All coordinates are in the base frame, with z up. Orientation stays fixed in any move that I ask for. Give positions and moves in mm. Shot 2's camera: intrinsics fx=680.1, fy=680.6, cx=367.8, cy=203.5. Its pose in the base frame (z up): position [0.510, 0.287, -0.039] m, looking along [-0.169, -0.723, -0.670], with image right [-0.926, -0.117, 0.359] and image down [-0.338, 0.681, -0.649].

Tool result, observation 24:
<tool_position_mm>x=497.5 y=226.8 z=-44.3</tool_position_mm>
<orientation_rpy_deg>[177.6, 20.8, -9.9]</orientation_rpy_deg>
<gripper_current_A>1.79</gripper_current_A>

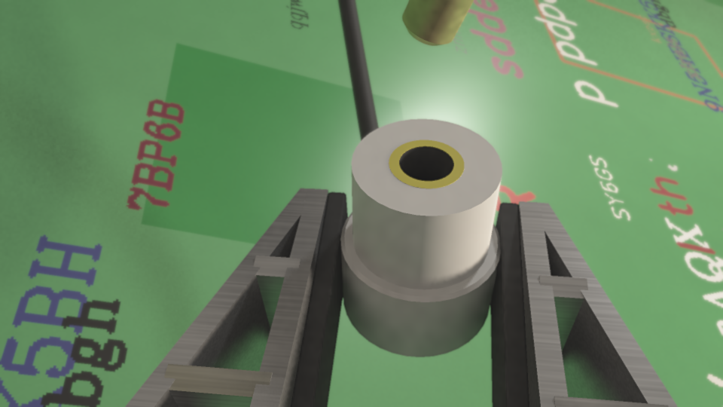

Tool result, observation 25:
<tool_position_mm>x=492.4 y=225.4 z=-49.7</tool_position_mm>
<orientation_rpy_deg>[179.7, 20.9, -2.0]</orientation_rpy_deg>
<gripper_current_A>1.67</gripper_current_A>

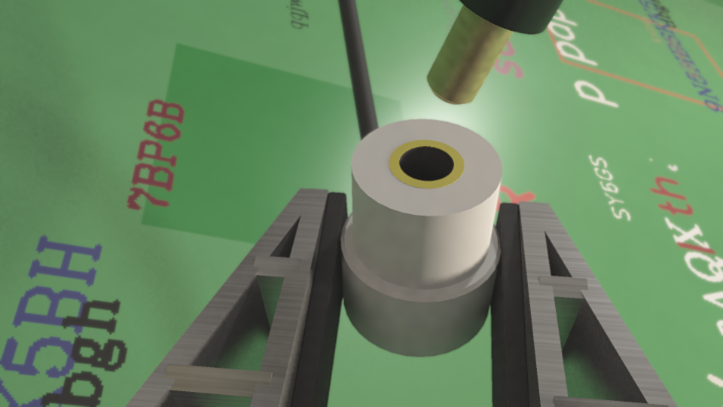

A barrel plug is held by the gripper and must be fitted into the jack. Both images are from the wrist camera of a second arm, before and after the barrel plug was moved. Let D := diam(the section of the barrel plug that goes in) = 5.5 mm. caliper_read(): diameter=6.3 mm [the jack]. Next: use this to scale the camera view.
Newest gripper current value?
1.67 A
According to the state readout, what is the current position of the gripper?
x=492.4 y=225.4 z=-49.7
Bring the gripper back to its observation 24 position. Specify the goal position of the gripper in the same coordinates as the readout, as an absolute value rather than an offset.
x=497.5 y=226.8 z=-44.3
